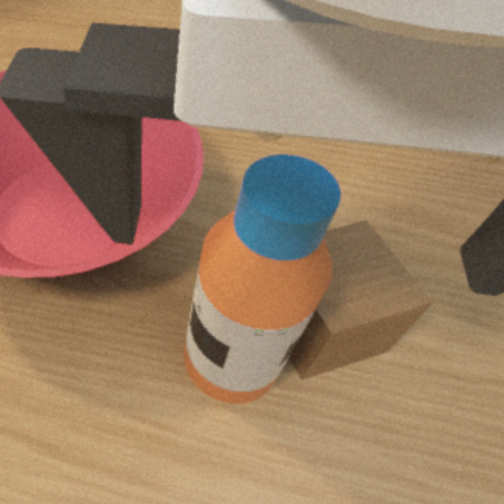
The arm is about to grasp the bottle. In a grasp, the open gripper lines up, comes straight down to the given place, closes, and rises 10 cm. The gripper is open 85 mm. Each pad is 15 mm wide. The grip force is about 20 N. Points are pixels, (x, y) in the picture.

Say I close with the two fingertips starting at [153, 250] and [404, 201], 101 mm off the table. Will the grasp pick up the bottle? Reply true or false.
true
